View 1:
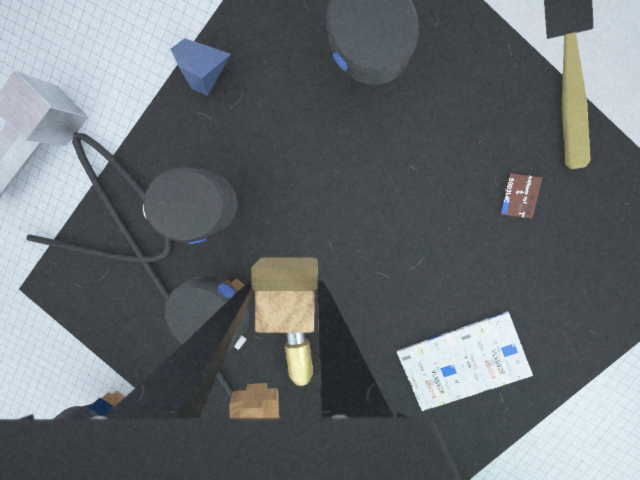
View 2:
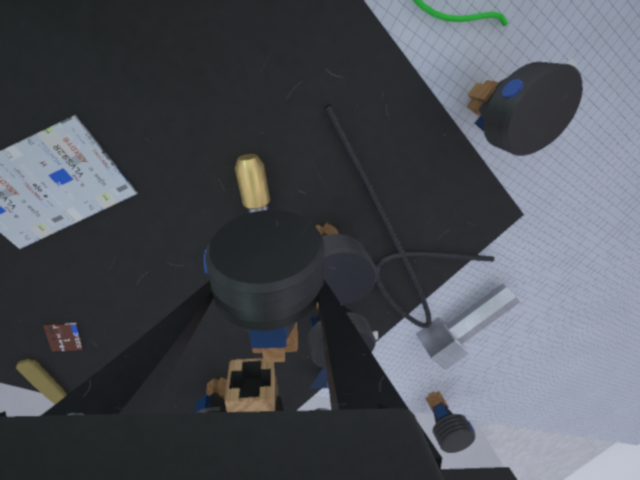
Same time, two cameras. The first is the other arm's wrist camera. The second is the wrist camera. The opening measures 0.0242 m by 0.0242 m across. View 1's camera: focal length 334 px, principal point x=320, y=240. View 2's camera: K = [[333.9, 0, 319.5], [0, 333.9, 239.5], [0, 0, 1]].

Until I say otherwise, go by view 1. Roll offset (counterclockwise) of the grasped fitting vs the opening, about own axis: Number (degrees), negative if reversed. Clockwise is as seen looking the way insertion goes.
-3.0
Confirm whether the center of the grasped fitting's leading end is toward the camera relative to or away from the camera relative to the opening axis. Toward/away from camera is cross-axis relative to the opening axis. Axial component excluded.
toward
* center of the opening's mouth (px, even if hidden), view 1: x=286, y=322
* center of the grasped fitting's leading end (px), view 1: x=254, y=395
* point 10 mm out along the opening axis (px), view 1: x=286, y=341
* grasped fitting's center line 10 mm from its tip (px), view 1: x=255, y=413
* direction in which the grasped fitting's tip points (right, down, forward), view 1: [-0.03, -0.99, -0.10]
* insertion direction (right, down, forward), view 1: [0.01, -0.99, -0.10]
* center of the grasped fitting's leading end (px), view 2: x=275, y=344
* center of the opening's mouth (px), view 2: x=250, y=378
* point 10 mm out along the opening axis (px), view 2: x=249, y=368
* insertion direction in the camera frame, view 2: [-0.05, 0.82, 0.57]
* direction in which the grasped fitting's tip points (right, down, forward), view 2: [-0.01, 0.82, 0.57]
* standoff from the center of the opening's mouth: 36.1 mm
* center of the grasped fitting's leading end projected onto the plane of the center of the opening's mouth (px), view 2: x=277, y=383
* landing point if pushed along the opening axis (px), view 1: x=253, y=325
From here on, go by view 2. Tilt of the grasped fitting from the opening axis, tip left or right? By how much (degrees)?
2.2° right
